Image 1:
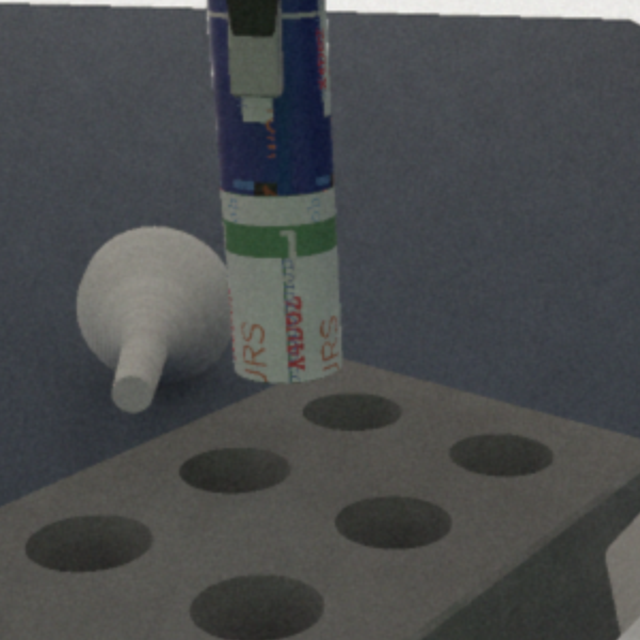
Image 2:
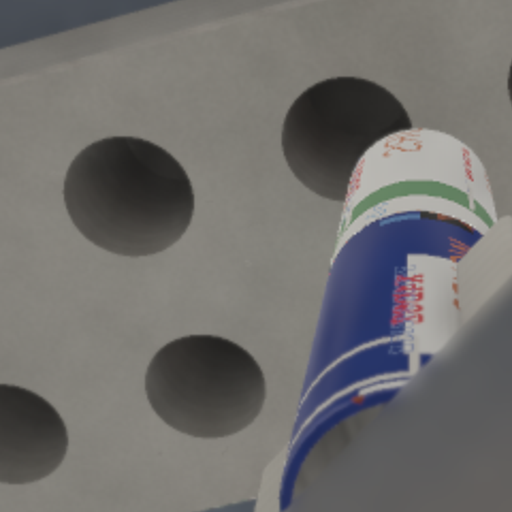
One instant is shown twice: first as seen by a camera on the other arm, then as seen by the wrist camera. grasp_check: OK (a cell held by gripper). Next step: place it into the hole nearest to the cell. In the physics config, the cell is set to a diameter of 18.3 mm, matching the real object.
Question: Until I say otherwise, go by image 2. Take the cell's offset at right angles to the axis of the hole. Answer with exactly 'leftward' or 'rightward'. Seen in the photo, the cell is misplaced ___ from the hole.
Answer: rightward

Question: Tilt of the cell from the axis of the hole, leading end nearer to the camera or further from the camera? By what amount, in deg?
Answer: further, 3°

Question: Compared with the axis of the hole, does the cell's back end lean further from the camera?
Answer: no

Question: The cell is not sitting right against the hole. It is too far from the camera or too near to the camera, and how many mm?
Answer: Too far from the camera, by 0.8 mm.

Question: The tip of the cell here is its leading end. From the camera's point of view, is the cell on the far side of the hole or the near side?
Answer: The far side
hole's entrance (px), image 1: [235, 469]
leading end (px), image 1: [288, 367]
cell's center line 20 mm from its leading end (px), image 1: [281, 252]
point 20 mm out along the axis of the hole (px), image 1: [231, 360]
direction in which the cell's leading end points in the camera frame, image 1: [0.00, 0.92, 0.40]
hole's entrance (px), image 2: [347, 140]
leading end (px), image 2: [419, 197]
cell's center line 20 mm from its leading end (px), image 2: [418, 255]
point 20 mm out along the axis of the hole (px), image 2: [337, 192]
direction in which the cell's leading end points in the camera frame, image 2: [0.00, -0.30, 0.96]
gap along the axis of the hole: 17.0 mm
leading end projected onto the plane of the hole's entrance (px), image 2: [419, 153]
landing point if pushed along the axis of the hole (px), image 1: [290, 458]
